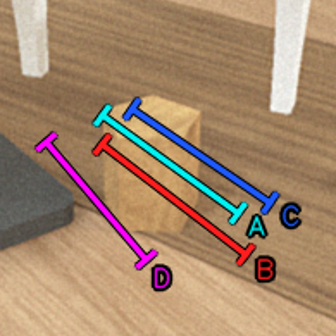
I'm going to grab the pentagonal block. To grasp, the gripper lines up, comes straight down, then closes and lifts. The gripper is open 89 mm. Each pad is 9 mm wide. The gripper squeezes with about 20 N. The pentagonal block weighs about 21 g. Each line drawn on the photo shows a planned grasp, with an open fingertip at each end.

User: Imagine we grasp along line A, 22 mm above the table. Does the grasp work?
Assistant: Yes
